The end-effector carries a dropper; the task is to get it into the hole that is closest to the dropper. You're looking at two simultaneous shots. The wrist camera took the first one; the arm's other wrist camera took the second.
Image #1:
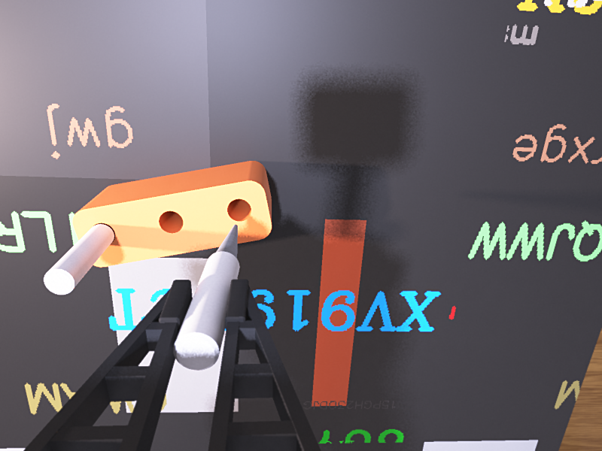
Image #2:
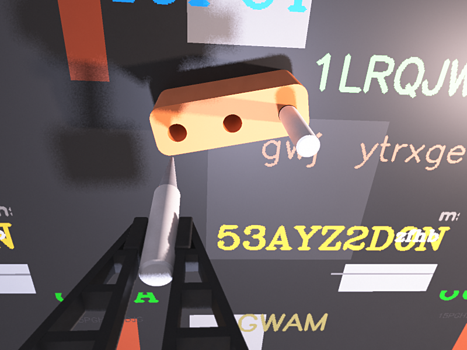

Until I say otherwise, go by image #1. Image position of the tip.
x=235, y=226
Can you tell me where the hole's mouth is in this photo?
x=239, y=210
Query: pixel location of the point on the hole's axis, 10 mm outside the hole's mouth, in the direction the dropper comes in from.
x=237, y=217
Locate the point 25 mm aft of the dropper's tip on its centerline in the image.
x=228, y=249
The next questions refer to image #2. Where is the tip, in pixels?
x=172, y=158
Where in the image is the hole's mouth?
x=177, y=132
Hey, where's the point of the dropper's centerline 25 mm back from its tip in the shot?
x=169, y=180
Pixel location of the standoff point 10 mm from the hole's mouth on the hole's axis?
x=175, y=138
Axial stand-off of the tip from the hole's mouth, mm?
30.5 mm
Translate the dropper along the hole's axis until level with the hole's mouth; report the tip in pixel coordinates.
x=176, y=137
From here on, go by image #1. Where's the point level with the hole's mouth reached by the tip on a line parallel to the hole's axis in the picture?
x=240, y=204
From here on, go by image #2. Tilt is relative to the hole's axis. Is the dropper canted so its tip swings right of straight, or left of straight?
Left
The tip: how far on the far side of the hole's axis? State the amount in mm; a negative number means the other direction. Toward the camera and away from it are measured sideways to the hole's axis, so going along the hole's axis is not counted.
+3.3
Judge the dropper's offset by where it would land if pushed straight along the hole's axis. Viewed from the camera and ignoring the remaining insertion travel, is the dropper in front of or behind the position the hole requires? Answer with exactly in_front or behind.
behind
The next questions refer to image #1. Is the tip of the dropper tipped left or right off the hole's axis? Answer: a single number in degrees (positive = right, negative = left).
+2.3
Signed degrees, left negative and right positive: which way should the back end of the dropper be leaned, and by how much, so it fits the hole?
+2.3°
